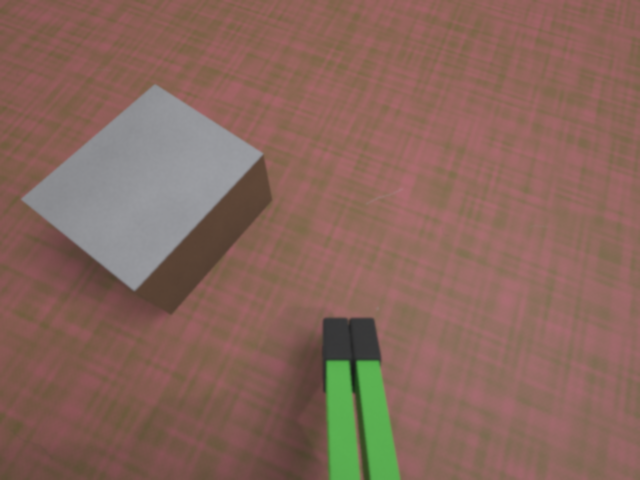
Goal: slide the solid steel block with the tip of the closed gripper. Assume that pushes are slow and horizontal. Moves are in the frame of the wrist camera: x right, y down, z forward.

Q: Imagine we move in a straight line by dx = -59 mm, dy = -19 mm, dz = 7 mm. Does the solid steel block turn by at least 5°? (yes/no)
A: yes

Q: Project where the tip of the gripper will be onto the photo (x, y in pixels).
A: (155, 266)

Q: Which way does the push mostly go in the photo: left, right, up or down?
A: left

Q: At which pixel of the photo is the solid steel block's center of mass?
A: (163, 199)

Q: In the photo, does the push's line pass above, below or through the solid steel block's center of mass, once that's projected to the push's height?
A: Below it
